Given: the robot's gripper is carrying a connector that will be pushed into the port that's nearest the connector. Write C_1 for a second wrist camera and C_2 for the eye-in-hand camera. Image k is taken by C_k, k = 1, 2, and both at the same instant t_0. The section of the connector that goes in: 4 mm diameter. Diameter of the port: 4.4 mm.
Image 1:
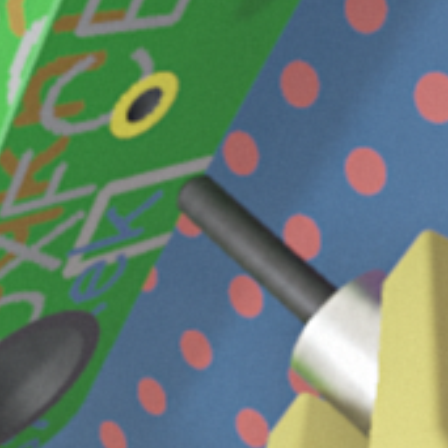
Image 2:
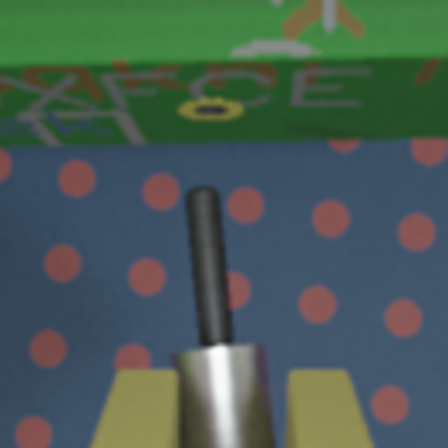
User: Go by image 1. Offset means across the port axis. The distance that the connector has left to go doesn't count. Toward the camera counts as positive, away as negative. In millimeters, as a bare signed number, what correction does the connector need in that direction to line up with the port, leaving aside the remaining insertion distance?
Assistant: -1.0

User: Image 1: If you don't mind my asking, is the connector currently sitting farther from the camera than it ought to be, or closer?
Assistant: closer

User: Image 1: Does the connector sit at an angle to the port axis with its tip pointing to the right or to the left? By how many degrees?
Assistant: 4° left

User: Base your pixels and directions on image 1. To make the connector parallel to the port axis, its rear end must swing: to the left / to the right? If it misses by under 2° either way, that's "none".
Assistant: Left

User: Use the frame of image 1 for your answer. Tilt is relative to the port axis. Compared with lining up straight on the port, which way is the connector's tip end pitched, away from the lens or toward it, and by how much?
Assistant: Away from the lens, 3°

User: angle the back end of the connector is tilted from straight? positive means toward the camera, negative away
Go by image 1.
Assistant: +3°
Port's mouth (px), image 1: (144, 104)
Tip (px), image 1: (189, 188)
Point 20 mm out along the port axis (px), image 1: (290, 256)
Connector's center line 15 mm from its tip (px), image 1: (312, 298)
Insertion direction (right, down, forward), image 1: [-0.71, -0.67, 0.24]
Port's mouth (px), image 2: (211, 110)
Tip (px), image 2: (201, 189)
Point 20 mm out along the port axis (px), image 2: (213, 282)
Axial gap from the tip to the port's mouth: 9.6 mm
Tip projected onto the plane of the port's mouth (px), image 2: (200, 105)
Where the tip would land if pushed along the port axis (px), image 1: (123, 117)
